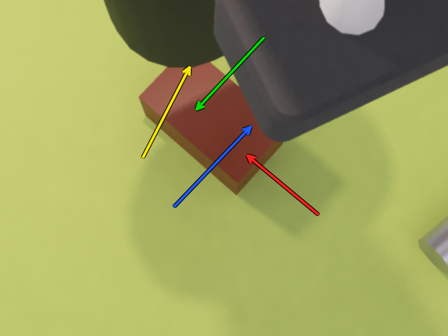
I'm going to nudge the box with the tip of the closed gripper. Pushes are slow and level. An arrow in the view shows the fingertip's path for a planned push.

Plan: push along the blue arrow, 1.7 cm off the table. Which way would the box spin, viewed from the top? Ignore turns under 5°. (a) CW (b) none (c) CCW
c
